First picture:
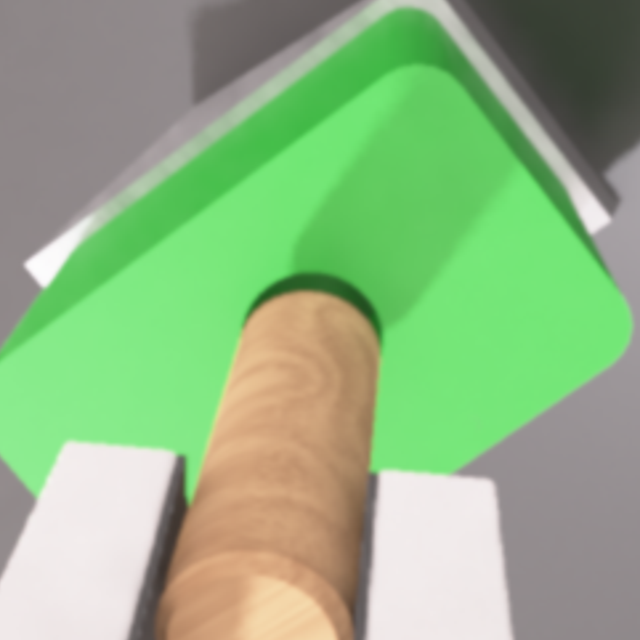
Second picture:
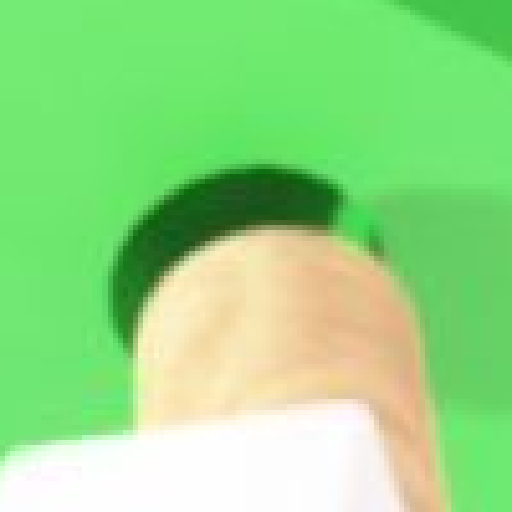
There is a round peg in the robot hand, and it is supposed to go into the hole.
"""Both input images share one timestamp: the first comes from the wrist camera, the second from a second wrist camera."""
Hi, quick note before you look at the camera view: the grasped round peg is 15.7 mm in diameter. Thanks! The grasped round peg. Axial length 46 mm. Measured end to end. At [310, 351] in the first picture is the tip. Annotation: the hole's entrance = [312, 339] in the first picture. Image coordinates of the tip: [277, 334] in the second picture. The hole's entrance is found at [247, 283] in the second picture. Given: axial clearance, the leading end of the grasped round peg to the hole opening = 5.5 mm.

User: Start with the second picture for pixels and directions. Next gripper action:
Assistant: Swing the round peg's back end 6° right and 2° away from the camera, pivoting on its tip. Move the round peg 0.9 mm left. Then slide it straight in.
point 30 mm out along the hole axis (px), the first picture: [296, 467]
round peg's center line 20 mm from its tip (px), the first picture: [290, 454]
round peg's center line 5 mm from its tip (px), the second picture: [281, 388]
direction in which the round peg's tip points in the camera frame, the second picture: [-0.10, -0.42, 0.90]
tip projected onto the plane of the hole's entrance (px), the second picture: [262, 279]
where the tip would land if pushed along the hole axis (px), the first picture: [312, 332]
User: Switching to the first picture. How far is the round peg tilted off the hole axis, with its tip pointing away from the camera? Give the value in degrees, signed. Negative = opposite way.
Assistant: -6
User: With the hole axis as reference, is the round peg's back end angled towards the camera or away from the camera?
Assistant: away
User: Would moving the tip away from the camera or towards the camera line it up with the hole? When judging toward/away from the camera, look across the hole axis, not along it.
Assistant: away
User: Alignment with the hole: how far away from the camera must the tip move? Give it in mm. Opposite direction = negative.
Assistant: 0.9
